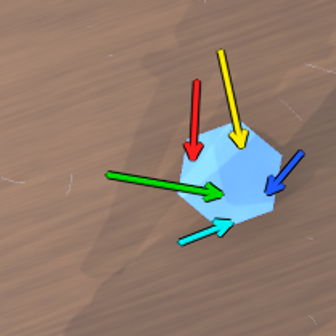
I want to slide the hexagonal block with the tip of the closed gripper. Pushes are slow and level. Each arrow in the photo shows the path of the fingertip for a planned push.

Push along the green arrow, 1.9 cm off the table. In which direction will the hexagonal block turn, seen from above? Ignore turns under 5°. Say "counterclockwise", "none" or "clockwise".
counterclockwise
